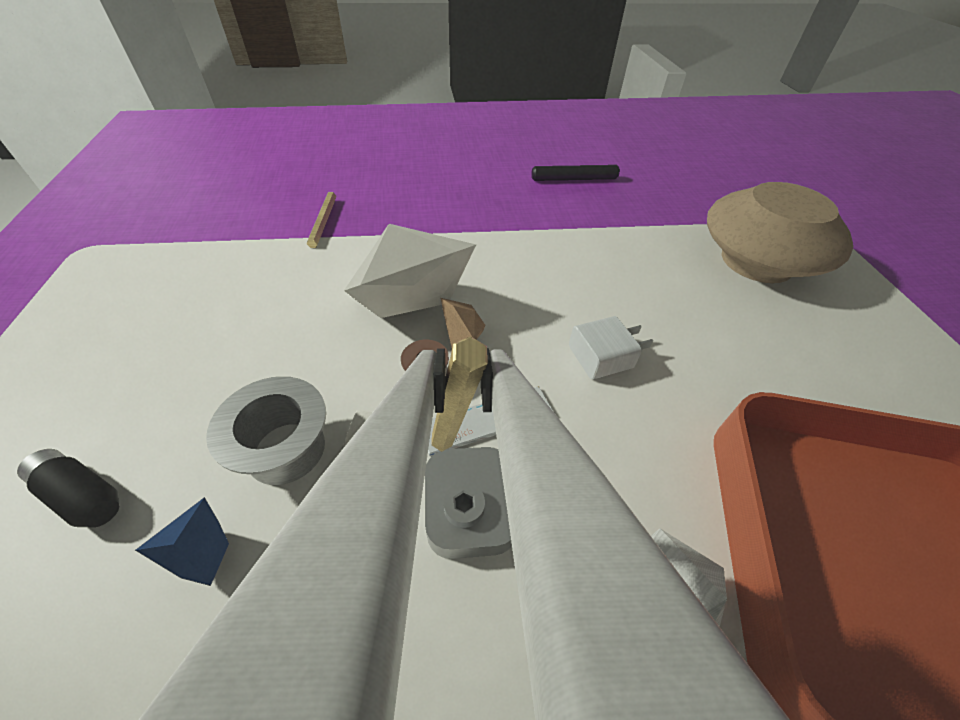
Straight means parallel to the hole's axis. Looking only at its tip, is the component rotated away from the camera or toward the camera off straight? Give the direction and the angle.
Away from the camera, 15°
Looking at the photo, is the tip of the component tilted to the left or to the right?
To the left.
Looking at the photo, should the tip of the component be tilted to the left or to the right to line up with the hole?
To the right.
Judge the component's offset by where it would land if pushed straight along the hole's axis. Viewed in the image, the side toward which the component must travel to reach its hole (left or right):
Right
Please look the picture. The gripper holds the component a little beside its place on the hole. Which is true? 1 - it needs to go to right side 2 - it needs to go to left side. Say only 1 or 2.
1
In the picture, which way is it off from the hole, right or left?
left
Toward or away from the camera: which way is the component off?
Away from the camera
